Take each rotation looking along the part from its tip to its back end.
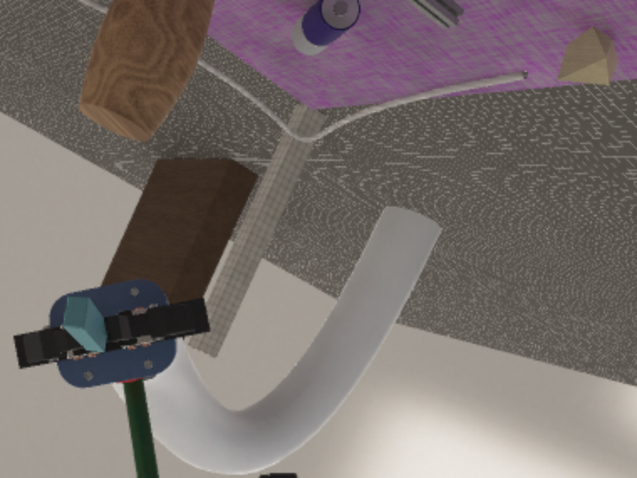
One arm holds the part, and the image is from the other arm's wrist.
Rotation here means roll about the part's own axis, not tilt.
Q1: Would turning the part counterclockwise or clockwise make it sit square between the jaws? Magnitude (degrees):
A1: counterclockwise, 19°
